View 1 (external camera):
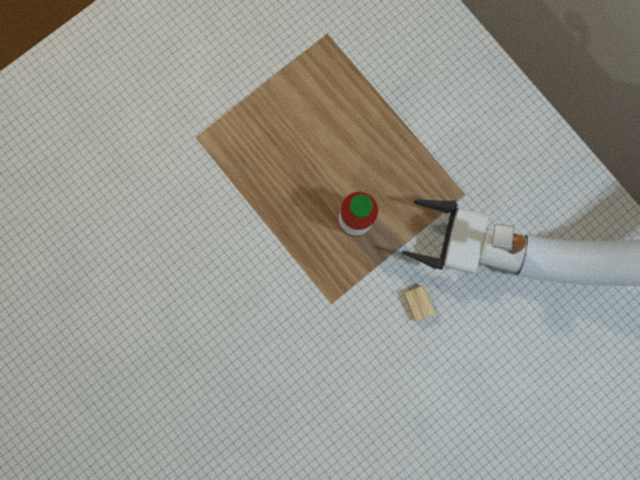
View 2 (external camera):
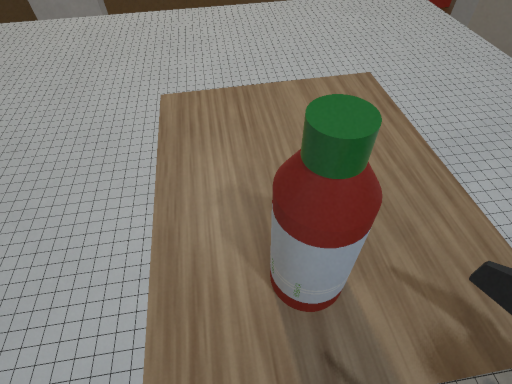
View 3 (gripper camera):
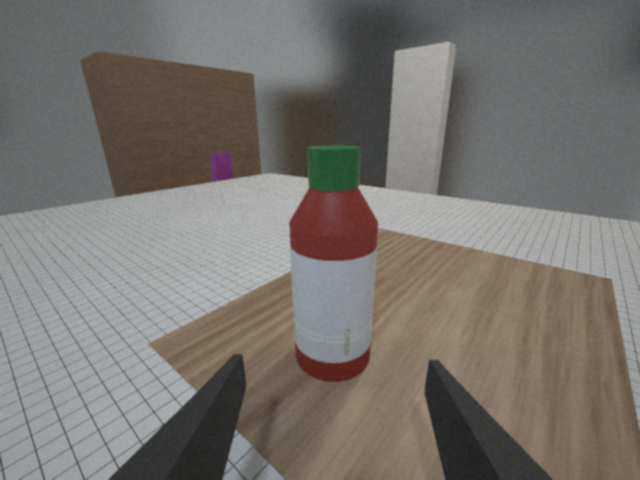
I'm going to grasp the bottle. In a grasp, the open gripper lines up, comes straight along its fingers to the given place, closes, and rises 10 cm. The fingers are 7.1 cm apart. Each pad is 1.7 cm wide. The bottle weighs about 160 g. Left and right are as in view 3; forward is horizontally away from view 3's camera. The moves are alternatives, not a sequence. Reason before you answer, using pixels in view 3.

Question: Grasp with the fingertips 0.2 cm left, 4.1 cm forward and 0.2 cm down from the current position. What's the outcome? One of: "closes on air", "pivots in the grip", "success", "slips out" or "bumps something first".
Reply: Open fingertips: (258, 314) and (394, 317)
Their height above the table: 5.3 cm
Way in: clear.
Between the pads: nothing. They close 0.8 cm short of it.
Answer: closes on air

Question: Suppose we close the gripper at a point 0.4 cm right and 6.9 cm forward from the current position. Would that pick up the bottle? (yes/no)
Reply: Open fingertips: (276, 283) and (394, 285)
Their height above the table: 5.6 cm
Way in: clear.
The fingers overlap it by 2.1 cm from their tips.
Width at the pads: 4.9 cm
Once gripped, the pads press on it about 15° from head-on.
Weight: about 160 g
Center of mass: (333, 278)
The pads can hold that.
Answer: yes

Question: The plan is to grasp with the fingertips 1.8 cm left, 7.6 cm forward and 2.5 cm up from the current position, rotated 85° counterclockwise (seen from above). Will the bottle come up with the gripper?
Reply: Open fingertips: (282, 269) and (308, 224)
Their height above the table: 8.0 cm
Way in: clear.
The fingers overlap it by 4.7 cm from their tips.
Width at the pads: 5.0 cm
Once gripped, the pads press on it head-on.
Weight: about 160 g
Center of mass: (333, 278)
The pads can hold that.
Answer: Yes

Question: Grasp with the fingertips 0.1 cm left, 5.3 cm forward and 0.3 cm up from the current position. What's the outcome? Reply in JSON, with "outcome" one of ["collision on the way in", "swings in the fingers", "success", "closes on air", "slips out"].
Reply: Open fingertips: (265, 293) and (393, 296)
Their height above the table: 5.8 cm
Way in: clear.
The fingers overlap it by 0.4 cm from their tips.
They meet a corner or a slope.
That's too steep for friction to hold.
Answer: {"outcome": "slips out"}

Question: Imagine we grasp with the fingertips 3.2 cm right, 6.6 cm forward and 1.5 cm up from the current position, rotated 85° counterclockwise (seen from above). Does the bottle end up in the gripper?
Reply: Open fingertips: (389, 297) and (381, 242)
Their height above the table: 7.0 cm
Way in: clear.
Between the pads: nothing. They close 0.5 cm short of it.
Answer: No.

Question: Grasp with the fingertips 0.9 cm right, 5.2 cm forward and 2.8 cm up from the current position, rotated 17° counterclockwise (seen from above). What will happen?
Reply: Open fingertips: (279, 261) and (408, 246)
Their height above the table: 8.3 cm
Way in: clear.
The fingers overlap it by 0.3 cm from their tips.
They only catch its edge, so the first finger pushes it aside.
Answer: A finger catches its edge, and pushes it aside.
